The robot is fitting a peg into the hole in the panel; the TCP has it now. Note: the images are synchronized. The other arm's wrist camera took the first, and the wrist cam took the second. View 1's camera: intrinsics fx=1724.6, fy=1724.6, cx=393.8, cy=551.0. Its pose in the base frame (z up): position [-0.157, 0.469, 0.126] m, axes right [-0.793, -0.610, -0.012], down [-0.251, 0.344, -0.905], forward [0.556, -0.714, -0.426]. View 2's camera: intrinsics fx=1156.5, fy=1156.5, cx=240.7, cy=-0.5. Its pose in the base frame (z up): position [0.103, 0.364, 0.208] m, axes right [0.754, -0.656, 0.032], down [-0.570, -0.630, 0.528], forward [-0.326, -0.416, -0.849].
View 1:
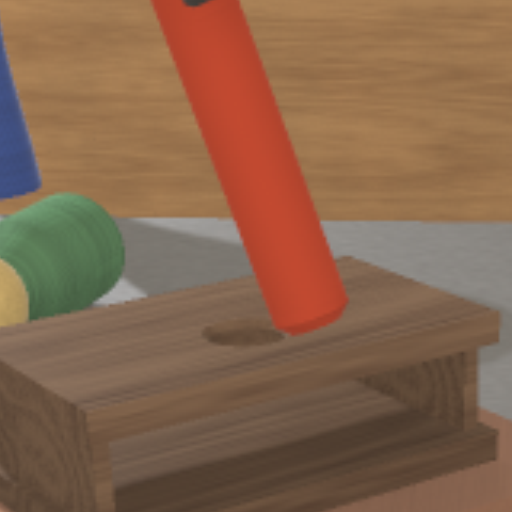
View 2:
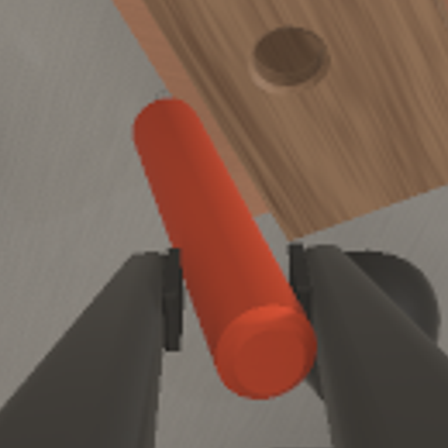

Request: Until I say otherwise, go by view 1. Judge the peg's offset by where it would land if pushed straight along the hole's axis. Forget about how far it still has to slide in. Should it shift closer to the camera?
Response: No
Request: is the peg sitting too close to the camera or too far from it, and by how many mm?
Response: too close to the camera, 21.3 mm
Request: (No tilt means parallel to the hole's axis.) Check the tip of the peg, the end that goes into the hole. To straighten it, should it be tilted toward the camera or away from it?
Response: Away from it
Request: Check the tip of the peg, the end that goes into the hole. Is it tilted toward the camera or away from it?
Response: Toward the camera
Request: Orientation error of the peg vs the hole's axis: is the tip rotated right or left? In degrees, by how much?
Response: 18° right
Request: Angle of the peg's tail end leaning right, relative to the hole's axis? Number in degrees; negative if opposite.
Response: -18
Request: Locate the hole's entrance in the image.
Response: (246, 332)
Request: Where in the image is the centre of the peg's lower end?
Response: (315, 325)
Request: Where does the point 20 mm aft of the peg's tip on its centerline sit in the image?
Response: (270, 203)
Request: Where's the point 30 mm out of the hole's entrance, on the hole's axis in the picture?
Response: (237, 154)
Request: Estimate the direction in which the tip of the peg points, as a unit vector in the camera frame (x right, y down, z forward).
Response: [0.34, 0.90, 0.28]
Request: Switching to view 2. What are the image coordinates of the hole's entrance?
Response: (288, 61)
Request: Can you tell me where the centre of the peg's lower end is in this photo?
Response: (164, 127)
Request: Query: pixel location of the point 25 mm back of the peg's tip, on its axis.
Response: (189, 181)
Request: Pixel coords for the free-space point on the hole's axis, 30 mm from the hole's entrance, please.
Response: (300, 168)
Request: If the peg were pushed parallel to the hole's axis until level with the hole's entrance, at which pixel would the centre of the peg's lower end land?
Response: (165, 101)
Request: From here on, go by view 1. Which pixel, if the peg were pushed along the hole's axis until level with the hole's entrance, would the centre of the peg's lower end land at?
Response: (317, 371)
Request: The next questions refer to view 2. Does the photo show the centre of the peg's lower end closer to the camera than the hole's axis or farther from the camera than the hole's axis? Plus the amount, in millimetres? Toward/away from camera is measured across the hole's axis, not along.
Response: 8.0 mm farther
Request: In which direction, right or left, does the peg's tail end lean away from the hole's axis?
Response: Right
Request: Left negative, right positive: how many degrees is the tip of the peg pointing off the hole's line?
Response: -11°
